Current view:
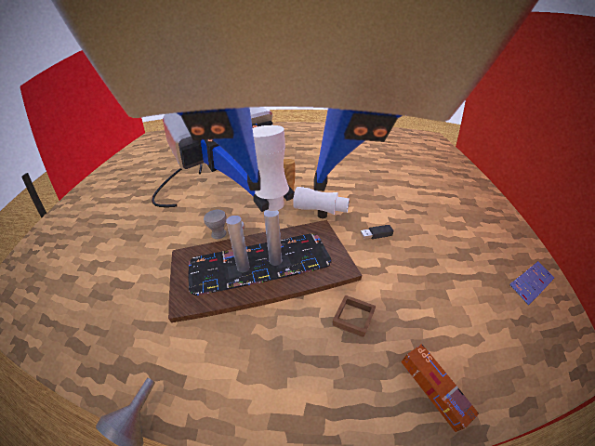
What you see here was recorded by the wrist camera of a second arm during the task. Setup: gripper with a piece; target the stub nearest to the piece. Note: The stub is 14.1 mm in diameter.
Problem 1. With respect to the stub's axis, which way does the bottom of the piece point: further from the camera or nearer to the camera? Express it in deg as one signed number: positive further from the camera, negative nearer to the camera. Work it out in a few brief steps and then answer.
Bottom at (273, 205)
50 mm back along its center line: (267, 155)
If it were straight, that would be at (270, 155)
The difference has a component of 0.1 px further from the camera
At about 0.46 px/mm, that's 0.1 / 0.46 = 0.2 mm
Its rear end leans asin(0.2 / 50) = 0° that way
Final answer: 0
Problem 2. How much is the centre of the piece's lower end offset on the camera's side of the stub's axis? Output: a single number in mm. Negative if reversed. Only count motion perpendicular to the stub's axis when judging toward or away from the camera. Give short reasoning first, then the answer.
Bottom at (273, 205), stub at (271, 212)
Gap along the axis ≈ 7.3 mm
Pushed straight on, it lands at (274, 211)
Its miss has a component of 0.6 px further from the camera
Scale that way ≈ 0.6 px/mm
Offset = 0.6 / 0.6 = 1.0 mm
Final answer: -1.0
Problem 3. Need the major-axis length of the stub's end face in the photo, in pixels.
15
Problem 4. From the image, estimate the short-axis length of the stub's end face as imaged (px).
8
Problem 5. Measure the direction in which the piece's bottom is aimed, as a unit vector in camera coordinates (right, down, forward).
[0.06, 0.78, 0.62]
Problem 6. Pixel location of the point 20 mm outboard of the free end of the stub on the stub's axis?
(269, 194)
